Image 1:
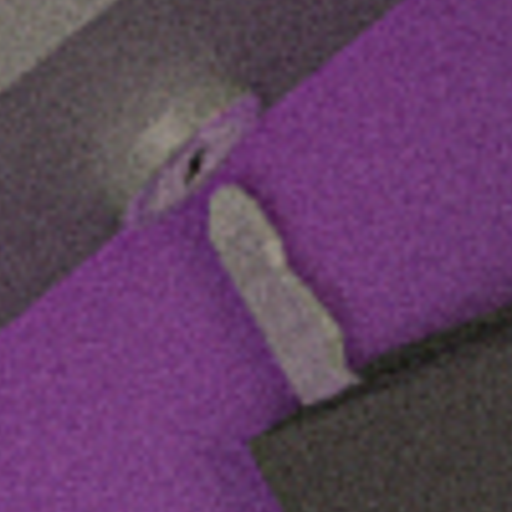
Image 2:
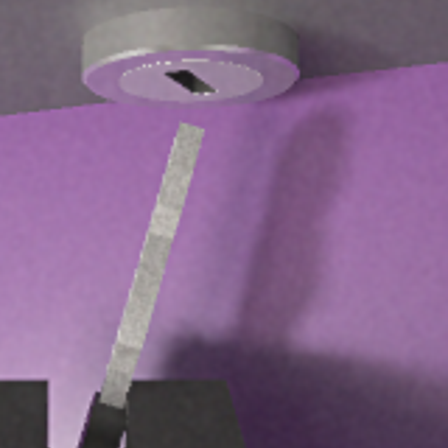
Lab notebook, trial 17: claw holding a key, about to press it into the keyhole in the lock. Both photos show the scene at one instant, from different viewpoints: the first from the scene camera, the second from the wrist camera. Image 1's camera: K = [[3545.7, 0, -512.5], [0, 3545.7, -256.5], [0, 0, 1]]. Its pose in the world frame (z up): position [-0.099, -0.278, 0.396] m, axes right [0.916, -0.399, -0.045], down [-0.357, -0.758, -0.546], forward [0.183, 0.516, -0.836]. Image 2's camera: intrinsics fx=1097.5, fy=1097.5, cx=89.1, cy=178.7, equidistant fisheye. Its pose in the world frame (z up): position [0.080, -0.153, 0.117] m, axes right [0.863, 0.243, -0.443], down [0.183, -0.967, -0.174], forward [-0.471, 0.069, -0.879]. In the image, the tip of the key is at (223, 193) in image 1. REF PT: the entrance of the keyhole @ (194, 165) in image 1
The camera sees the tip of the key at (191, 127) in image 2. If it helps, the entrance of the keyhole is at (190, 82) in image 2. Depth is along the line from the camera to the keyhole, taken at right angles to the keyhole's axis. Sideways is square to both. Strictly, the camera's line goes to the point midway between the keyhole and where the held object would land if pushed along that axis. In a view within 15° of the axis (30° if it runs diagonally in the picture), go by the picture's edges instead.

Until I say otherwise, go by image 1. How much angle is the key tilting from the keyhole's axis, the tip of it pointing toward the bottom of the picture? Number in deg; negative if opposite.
-16
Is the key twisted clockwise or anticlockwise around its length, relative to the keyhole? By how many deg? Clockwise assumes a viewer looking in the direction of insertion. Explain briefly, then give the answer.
Across its tip, its midline runs from (217, 199) to (228, 187)
Matched to the keyhole, that would run from (221, 198) to (224, 188)
So it's rolled about 26° clockwise
Answer: Clockwise, 26°
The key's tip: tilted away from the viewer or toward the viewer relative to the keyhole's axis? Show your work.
If it were straight, the key would be seen about 77° from end-on
It's seen about 69° from end-on
Its back end leans 77 - 69 = 8° toward the viewer, so its tip points away from the viewer
Answer: Away
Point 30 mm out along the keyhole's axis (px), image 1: (384, 347)
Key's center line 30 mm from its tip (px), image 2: (106, 417)
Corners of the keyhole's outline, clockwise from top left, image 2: (161, 72), (186, 68), (218, 91), (194, 94)
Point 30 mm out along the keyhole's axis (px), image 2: (194, 384)
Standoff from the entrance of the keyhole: 4.7 mm
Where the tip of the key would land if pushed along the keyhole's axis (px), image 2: (190, 82)
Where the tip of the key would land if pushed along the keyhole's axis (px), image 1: (194, 165)
